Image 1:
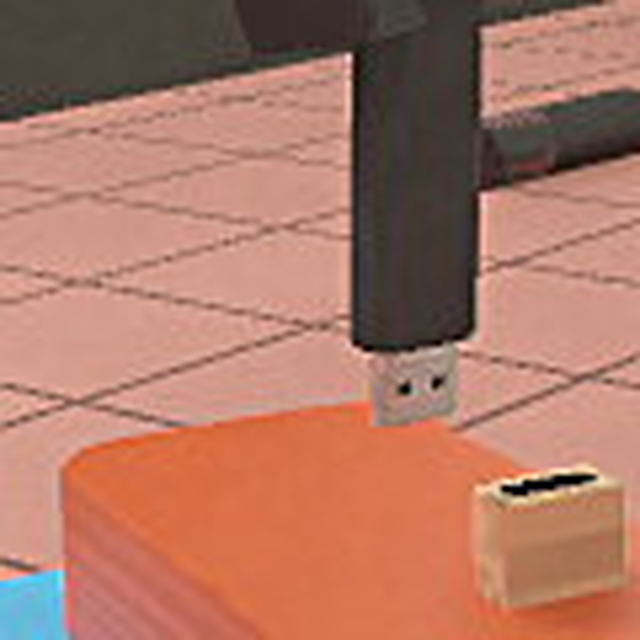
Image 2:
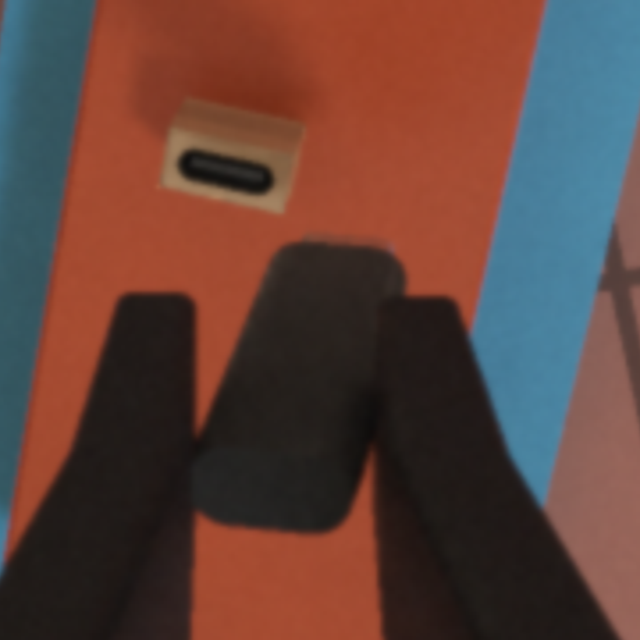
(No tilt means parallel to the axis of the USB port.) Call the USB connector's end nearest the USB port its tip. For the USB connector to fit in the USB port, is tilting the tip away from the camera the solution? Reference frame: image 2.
No
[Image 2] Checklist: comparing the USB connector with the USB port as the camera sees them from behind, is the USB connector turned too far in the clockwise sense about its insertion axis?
No
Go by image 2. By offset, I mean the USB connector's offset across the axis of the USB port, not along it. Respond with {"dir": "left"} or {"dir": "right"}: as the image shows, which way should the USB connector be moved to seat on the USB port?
{"dir": "left"}
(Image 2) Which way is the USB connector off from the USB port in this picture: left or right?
right
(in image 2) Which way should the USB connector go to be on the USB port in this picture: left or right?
left
